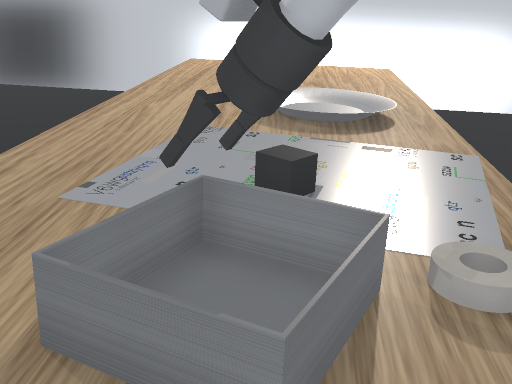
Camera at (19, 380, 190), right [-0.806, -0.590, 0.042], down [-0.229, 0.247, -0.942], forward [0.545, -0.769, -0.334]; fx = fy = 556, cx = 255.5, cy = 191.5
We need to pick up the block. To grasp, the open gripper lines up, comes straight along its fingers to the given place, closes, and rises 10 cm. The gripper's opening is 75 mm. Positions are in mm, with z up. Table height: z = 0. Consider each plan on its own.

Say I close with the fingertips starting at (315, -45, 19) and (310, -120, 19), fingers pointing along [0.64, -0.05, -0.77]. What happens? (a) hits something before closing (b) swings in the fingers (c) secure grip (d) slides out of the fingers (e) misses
c

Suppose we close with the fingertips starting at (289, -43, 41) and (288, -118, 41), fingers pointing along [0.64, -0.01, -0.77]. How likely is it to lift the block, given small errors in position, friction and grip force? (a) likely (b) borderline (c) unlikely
b

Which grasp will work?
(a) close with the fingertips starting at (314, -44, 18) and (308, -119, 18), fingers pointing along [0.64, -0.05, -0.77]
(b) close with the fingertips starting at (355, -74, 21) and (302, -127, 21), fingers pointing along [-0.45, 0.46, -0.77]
(a)

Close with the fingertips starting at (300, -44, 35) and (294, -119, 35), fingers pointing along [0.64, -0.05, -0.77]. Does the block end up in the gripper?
Yes.

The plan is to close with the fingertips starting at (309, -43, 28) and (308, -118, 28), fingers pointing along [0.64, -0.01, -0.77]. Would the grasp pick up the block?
Yes

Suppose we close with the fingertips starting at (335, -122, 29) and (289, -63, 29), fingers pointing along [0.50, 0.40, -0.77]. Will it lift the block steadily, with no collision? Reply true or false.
false
